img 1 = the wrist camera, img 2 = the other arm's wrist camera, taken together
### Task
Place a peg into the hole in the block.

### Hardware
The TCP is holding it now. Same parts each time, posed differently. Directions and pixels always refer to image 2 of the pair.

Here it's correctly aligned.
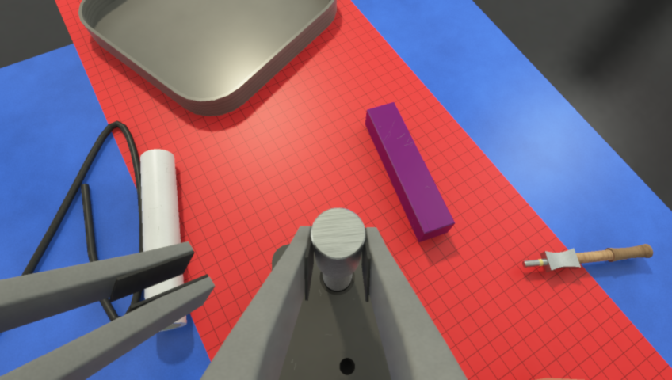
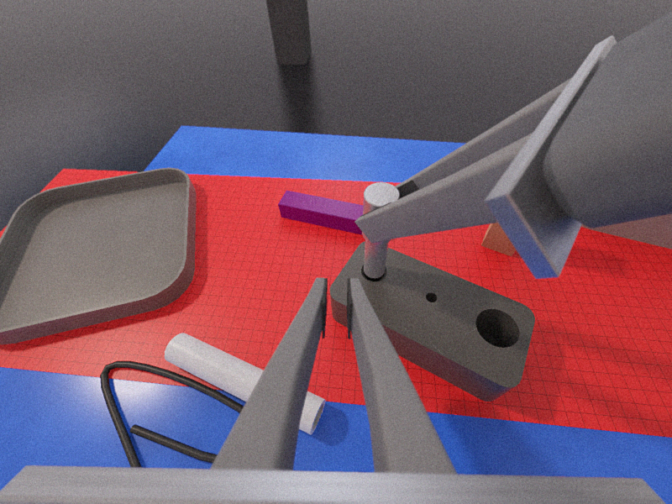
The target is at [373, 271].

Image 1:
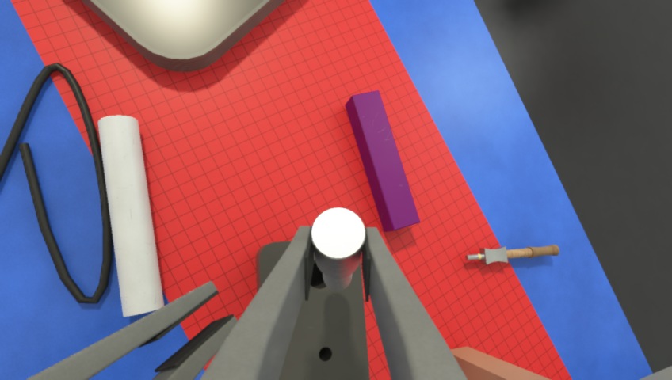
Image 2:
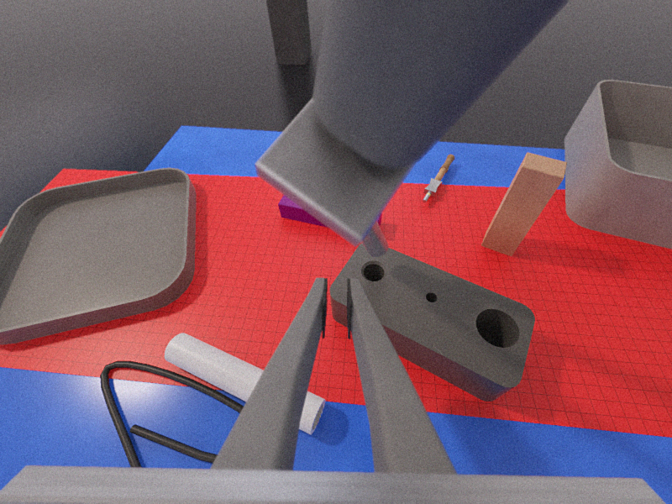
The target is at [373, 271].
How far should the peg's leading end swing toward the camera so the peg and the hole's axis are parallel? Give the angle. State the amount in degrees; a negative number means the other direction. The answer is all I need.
6.5
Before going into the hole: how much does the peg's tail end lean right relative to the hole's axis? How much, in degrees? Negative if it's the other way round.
-20.3

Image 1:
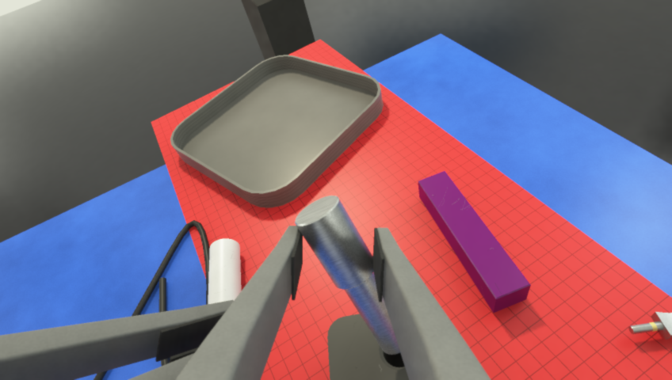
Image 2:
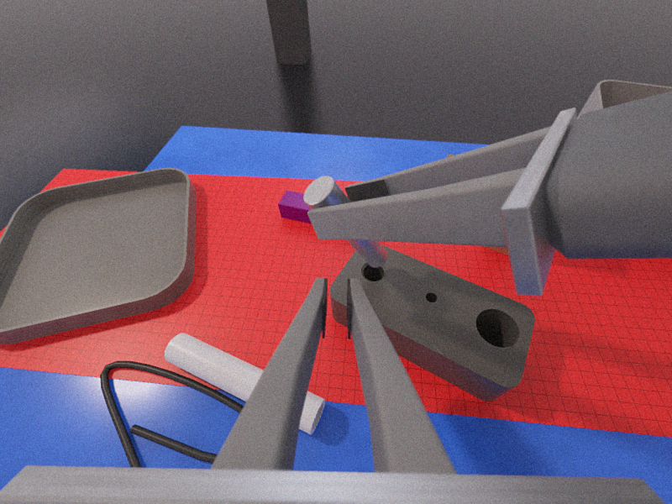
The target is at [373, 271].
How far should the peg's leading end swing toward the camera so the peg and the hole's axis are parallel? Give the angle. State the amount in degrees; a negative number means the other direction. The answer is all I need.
5.8
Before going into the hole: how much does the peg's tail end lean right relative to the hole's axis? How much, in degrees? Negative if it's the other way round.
-29.0

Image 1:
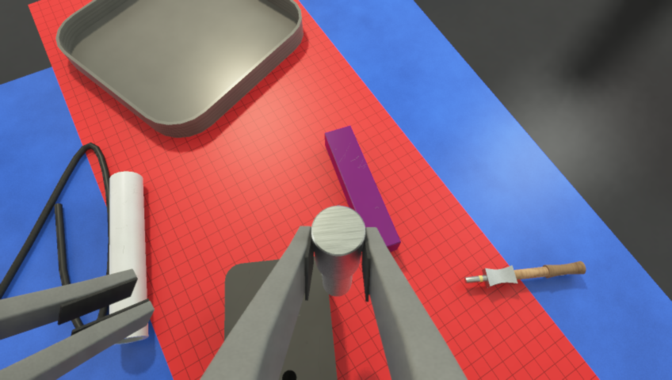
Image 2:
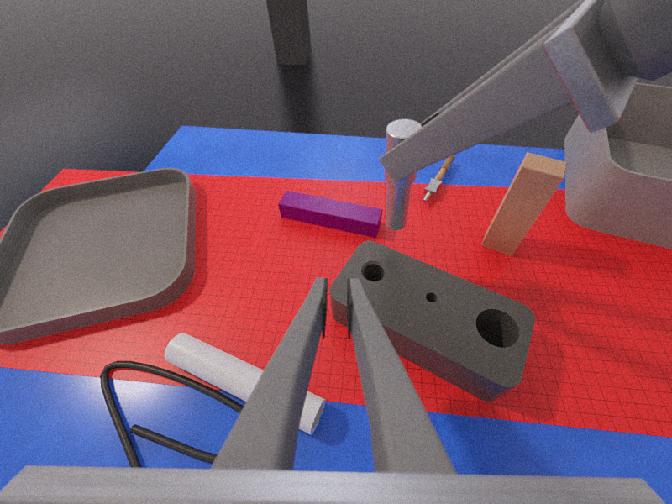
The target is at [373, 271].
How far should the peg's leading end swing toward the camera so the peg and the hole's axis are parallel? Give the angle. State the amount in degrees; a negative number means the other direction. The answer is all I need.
-1.6
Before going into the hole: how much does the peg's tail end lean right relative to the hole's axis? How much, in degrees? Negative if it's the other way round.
-2.9

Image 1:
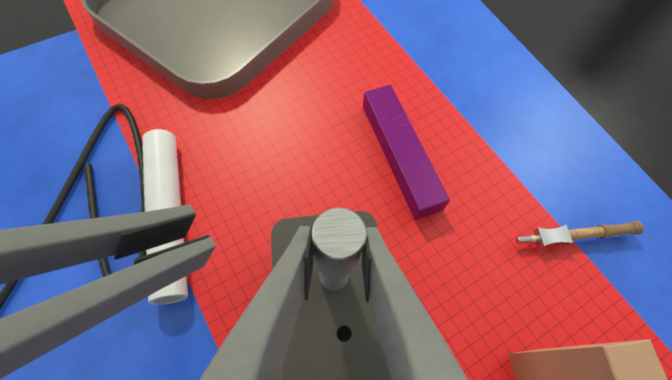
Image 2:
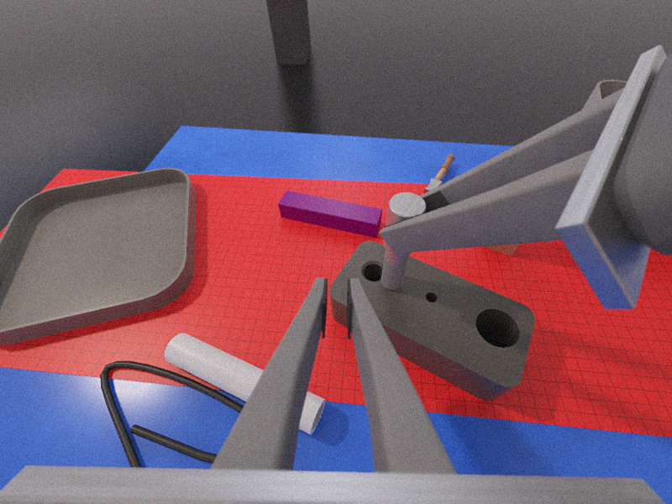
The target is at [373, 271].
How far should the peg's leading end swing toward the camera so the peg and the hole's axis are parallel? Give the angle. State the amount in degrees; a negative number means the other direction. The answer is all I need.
-1.6
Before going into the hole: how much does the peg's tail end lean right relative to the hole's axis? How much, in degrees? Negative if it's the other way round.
0.7

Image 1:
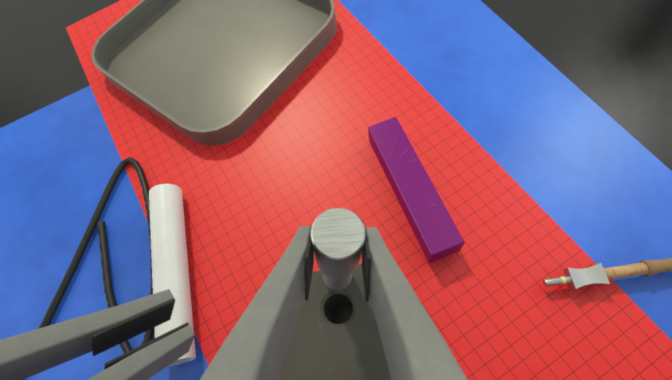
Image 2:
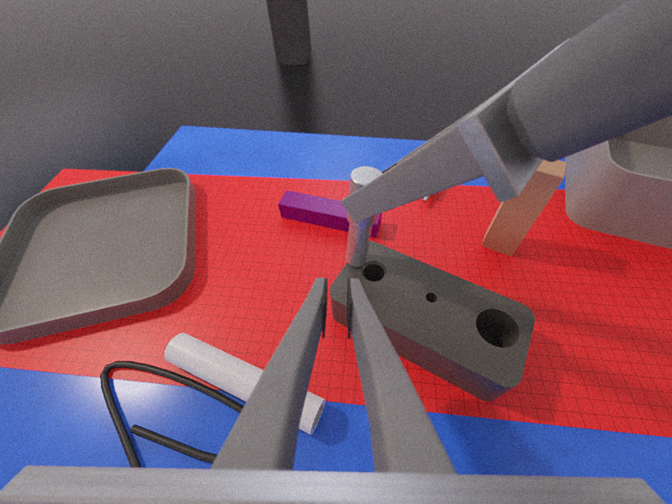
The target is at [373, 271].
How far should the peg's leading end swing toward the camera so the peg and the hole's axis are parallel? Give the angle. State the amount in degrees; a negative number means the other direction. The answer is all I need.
-5.7
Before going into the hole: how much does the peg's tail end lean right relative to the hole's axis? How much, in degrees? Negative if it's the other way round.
4.1
